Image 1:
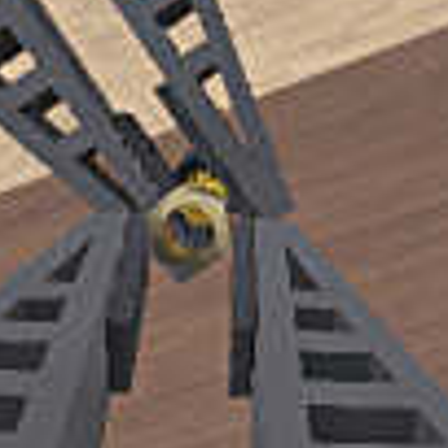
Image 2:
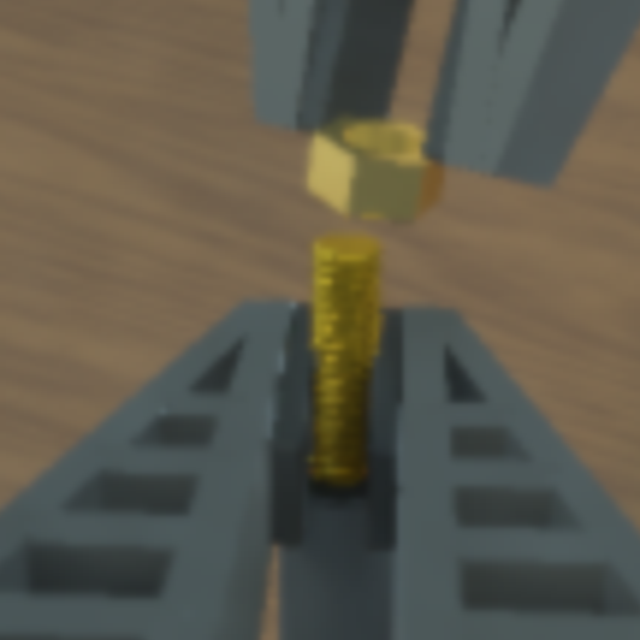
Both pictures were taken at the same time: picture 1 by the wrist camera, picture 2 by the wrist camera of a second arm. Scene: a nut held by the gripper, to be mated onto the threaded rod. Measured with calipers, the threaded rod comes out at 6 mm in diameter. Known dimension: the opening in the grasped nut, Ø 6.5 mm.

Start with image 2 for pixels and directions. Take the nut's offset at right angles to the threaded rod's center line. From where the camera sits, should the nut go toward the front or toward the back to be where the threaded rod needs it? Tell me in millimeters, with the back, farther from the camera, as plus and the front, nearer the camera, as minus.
-1.4 mm
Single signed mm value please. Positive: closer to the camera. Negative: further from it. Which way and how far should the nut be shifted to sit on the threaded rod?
1.4
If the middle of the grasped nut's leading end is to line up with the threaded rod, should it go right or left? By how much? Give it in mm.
Left, 2.1 mm
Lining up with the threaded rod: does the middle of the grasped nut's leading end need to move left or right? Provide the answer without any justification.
Left
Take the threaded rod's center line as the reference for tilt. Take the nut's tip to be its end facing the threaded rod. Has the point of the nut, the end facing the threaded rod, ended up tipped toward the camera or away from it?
Away from it
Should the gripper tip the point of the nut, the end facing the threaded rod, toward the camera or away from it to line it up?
Toward the camera
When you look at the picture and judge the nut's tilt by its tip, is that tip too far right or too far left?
The tip is too far left.
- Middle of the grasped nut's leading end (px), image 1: x=196, y=225
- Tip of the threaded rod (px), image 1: x=203, y=204
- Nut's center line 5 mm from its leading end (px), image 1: x=188, y=230
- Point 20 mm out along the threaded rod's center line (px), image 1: x=199, y=223
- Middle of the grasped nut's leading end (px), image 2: x=373, y=197
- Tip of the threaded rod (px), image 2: x=347, y=243
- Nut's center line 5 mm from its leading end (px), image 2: x=382, y=140
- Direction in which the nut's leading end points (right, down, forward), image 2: [-0.15, 0.89, 0.42]
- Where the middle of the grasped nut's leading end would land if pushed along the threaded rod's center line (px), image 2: x=372, y=238
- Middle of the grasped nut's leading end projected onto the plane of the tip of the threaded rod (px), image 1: x=196, y=222
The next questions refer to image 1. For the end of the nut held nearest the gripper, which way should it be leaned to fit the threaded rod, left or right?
right
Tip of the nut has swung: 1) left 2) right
2
